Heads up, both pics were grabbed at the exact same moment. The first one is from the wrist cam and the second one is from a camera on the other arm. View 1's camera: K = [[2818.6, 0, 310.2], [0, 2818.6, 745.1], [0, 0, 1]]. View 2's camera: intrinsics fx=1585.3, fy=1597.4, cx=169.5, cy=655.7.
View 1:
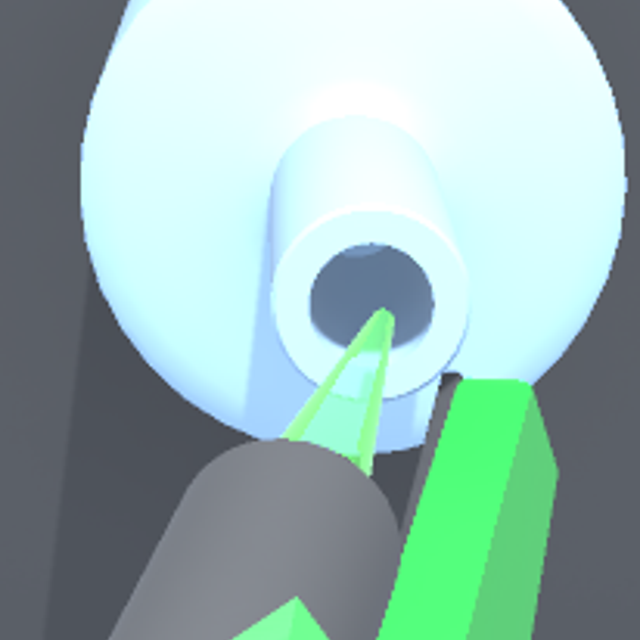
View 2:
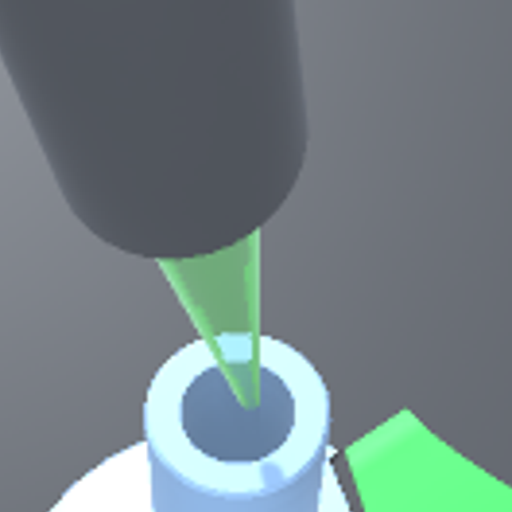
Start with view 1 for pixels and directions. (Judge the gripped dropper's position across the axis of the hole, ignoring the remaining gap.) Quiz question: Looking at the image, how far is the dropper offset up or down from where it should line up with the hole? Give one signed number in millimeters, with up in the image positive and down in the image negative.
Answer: -0.6 mm
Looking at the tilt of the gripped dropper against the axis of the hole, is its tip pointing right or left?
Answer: right
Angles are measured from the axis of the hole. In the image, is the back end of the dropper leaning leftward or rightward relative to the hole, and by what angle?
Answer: Leftward, 10°
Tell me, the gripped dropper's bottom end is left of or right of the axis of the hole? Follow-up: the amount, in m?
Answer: right, 0.0008 m
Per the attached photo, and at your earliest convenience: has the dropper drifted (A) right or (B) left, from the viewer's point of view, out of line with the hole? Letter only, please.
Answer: A
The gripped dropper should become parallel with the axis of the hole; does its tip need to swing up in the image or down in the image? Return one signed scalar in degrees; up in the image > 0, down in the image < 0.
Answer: -6
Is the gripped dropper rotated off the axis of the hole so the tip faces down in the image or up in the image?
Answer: up
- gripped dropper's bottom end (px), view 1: [383, 320]
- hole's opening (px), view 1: [371, 305]
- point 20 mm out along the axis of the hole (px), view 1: [381, 367]
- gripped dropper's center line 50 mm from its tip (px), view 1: [269, 587]
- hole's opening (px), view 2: [237, 411]
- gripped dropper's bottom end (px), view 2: [249, 398]
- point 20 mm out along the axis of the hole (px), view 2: [241, 275]
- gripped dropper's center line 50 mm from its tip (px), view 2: [161, 76]
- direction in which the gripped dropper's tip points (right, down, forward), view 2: [0.14, 0.18, 0.97]
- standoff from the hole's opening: 0.0026 m
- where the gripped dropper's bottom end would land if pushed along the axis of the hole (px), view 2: [249, 413]
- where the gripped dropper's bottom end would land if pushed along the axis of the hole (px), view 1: [381, 313]
